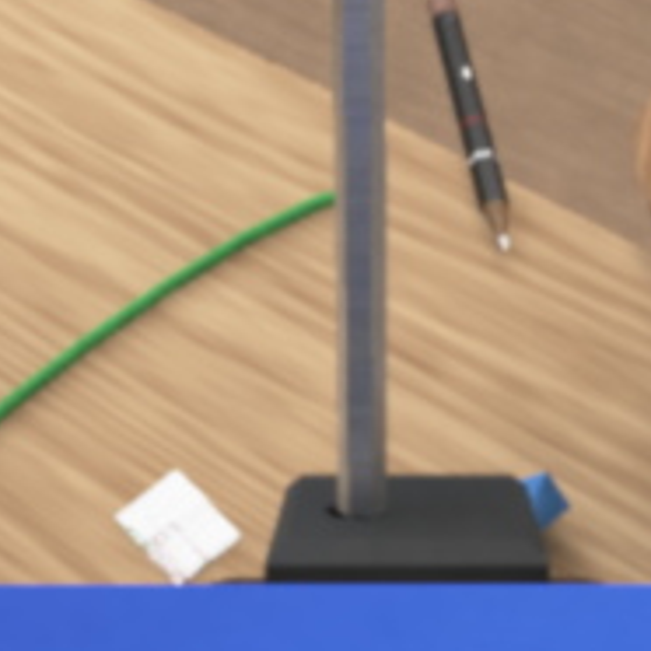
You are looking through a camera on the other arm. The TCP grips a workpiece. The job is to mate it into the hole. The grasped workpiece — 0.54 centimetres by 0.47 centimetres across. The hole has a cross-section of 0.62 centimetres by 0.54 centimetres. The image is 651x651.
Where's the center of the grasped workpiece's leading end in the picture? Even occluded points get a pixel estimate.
(362, 513)
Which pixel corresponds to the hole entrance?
(350, 510)
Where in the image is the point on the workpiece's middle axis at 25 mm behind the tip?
(360, 288)
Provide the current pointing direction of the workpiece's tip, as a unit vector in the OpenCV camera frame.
[0.00, 0.97, 0.24]
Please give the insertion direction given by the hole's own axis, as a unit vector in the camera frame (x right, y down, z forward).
[0.00, 0.97, 0.24]
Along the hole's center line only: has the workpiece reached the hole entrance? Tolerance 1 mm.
Yes
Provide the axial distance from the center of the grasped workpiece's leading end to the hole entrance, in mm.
0
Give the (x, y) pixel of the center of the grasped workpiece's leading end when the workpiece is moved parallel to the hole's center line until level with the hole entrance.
(362, 514)
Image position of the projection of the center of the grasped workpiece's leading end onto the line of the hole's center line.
(350, 509)
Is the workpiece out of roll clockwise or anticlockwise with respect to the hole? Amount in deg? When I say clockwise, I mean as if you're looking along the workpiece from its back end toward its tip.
Hard to tell from this view: probably between 17.0° clockwise and 16.0° anticlockwise. I'd look again from closer, or from another side.
